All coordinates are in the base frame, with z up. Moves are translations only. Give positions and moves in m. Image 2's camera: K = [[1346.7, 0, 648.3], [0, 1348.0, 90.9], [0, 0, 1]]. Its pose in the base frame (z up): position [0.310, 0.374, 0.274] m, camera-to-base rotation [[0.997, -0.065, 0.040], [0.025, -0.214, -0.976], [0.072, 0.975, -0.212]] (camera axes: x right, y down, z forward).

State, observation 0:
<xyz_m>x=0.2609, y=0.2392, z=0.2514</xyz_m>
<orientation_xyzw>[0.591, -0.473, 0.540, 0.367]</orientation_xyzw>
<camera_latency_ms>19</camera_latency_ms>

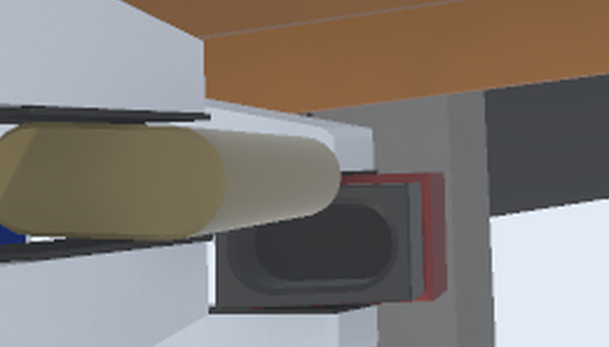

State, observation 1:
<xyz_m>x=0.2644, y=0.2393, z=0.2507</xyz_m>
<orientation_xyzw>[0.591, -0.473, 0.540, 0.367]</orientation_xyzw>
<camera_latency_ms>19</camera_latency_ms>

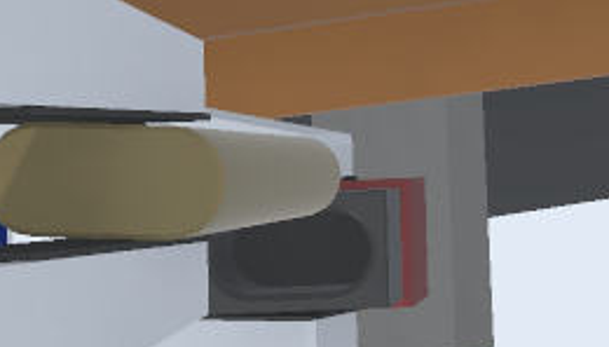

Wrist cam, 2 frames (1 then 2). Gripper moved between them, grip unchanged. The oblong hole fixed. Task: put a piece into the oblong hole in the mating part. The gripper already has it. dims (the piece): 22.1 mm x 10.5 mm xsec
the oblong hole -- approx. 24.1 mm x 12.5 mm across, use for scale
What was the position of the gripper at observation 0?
x=0.2609, y=0.2392, z=0.2514
